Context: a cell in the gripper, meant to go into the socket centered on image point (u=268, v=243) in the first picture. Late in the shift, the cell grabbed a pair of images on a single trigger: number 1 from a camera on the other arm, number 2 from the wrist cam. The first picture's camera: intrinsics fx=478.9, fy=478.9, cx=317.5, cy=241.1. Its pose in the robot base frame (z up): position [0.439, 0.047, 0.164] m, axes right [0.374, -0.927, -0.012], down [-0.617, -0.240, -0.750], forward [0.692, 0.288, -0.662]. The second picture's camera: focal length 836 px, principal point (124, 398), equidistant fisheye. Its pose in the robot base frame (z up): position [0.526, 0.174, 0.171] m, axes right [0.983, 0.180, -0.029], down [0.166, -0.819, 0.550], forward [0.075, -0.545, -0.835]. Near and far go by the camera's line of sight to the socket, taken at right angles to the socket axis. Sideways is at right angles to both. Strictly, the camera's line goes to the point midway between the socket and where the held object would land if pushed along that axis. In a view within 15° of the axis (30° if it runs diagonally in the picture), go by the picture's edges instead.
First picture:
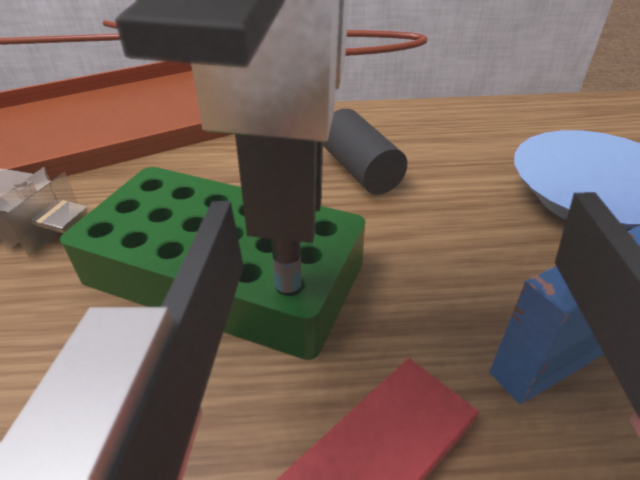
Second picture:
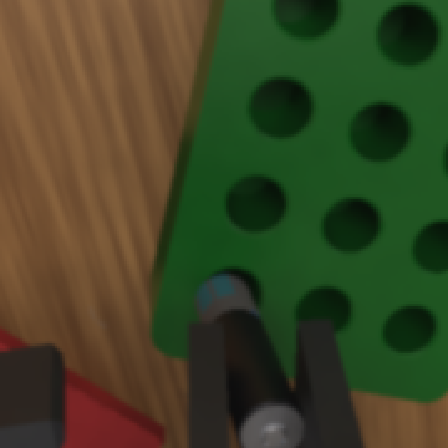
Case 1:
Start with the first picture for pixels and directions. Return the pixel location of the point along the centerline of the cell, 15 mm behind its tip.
(286, 253)

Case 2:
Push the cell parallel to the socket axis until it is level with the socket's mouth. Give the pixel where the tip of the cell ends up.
(288, 288)

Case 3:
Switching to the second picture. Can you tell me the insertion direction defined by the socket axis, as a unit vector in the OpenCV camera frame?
[0.03, -0.55, 0.83]

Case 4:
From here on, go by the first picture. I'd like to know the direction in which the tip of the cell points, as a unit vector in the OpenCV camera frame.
[0.00, 0.81, 0.59]

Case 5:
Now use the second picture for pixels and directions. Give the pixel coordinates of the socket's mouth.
(352, 227)

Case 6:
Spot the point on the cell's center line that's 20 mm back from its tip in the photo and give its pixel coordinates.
(242, 351)

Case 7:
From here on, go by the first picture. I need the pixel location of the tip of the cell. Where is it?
(287, 284)

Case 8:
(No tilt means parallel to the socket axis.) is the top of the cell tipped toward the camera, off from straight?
no

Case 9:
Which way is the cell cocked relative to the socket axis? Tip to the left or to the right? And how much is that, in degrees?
left, 1°

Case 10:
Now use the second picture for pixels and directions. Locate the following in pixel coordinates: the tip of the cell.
(222, 299)

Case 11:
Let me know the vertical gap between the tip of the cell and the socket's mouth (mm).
2 mm

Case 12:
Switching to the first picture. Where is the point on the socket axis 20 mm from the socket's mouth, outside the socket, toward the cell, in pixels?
(264, 206)

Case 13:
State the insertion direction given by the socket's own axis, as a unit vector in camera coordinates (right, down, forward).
[0.01, 0.75, 0.66]

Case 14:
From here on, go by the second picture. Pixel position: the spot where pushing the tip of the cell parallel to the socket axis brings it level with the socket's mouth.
(221, 294)

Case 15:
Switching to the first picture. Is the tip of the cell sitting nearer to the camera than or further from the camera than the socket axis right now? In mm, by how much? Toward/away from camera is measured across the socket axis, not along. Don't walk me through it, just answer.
nearer, 28 mm
